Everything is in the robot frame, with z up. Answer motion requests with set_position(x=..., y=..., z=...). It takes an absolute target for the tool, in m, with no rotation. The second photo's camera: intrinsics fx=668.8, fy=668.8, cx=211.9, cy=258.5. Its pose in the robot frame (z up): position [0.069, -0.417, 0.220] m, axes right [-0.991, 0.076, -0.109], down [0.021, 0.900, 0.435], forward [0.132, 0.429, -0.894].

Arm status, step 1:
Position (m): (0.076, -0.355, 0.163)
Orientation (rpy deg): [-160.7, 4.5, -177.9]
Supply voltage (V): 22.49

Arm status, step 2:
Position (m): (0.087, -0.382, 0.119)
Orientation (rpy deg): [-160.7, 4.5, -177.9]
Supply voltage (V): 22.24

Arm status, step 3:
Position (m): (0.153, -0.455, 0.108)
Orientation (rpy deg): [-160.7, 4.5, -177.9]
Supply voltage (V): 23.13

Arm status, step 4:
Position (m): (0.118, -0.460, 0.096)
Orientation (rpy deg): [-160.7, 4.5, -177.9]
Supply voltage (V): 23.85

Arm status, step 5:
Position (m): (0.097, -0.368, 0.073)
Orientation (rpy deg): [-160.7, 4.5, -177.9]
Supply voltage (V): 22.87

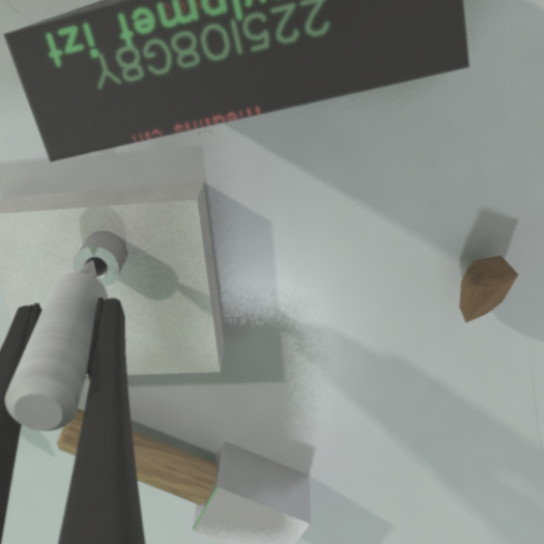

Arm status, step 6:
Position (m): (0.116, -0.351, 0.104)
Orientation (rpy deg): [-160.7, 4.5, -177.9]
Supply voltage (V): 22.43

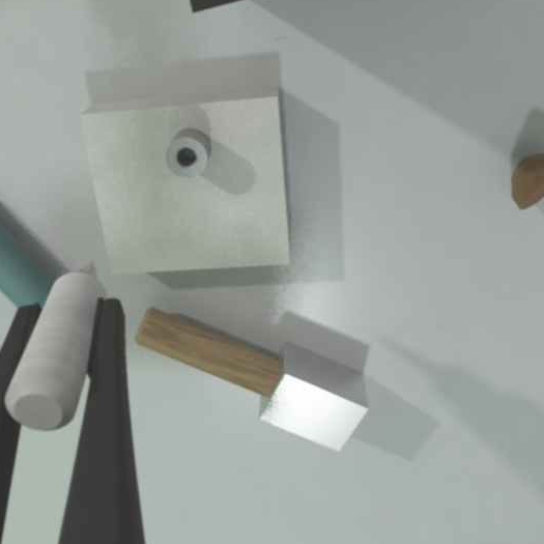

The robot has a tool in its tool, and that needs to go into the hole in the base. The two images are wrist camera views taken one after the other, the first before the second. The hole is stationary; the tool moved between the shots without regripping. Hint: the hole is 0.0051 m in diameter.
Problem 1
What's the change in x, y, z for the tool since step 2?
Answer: (0.029, 0.031, -0.015)
